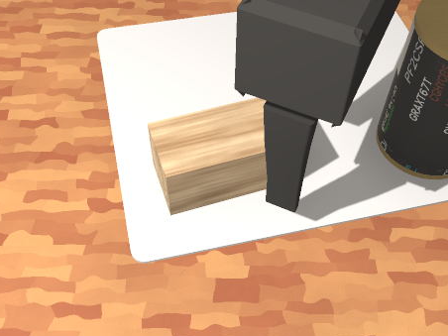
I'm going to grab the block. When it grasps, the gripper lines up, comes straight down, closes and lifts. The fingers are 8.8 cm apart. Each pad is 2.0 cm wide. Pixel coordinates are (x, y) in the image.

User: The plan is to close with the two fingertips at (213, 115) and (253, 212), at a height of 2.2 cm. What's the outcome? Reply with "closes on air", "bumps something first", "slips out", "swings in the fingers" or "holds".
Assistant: holds
